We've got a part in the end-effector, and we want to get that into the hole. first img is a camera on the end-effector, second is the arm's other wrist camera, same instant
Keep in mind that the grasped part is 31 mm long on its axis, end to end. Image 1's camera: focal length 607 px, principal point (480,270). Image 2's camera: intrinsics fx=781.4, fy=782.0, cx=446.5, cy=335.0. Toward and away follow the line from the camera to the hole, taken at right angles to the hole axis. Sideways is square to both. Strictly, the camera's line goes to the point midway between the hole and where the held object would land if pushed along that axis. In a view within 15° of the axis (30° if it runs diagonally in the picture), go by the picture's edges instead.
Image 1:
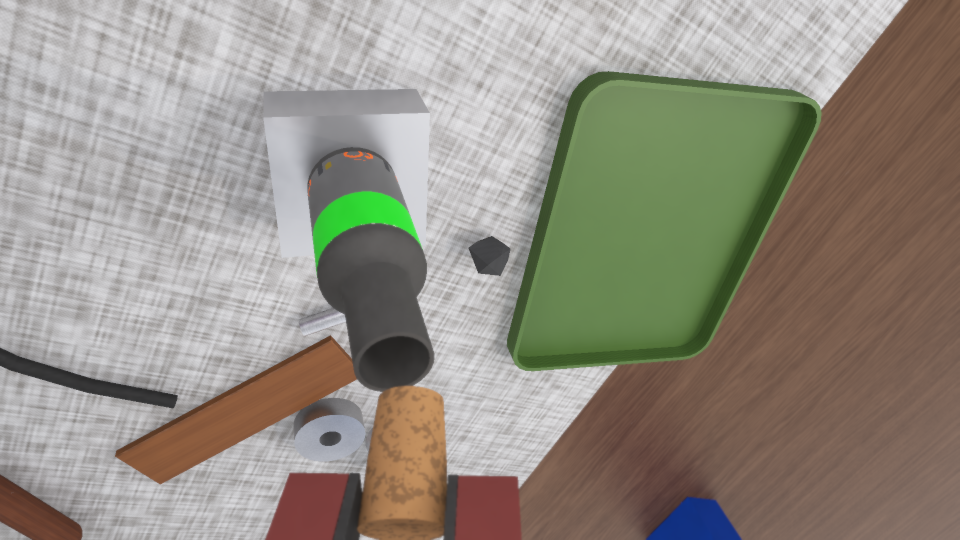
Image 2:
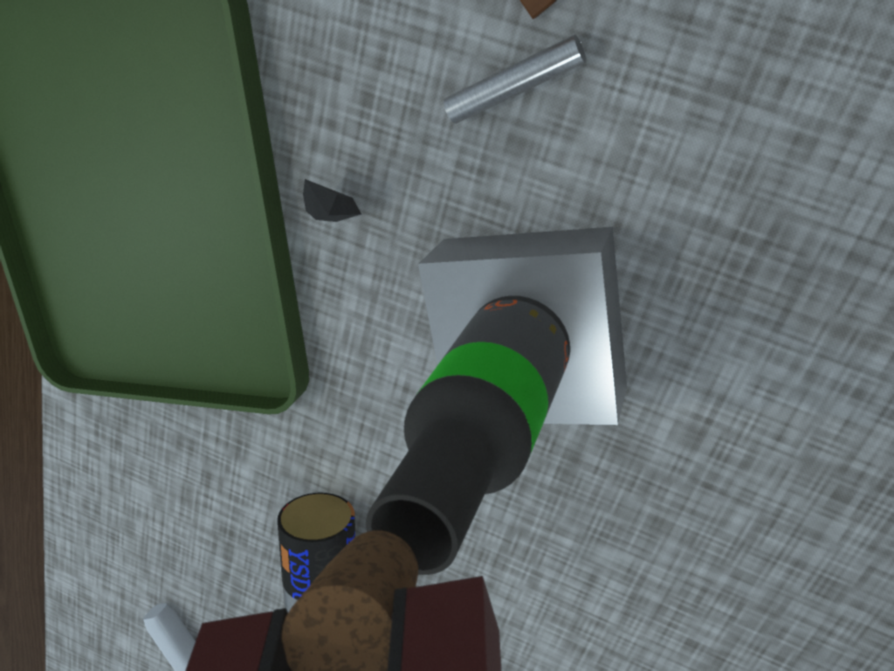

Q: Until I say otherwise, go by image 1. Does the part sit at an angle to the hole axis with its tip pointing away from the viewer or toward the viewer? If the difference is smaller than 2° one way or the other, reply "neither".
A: toward

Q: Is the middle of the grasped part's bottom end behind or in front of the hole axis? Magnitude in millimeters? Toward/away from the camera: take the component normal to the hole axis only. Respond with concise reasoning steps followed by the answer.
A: Image 1: tip at (411,400), hole at (394,363)
Image 2: tip at (378,569), hole at (410,535)
Let g be the gap along the axis, d the offset away from image 1's camera, and s the offset to the right in image 1
s ≈ 1.8 mm
In image 1 it looks 10.1 mm out along the axis: 0.71 g + 0.71 d - 0.01 s = 10.1
In image 2 it looks 9.1 mm out along the axis: 0.7 g - 0.51 d + 0.49 s = 9.1
Solving: g = 12.8 mm, d = 1.5 mm
So: behind, 1.5 mm
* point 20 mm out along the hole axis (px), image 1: (408,420)
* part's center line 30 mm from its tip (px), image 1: (403,525)
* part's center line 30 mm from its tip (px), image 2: (341,639)
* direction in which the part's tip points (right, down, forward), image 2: [0.13, -0.10, 0.99]
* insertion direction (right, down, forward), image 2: [0.31, -0.41, 0.85]
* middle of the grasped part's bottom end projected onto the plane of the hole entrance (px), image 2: (401,530)
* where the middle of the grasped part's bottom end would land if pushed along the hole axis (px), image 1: (402,365)
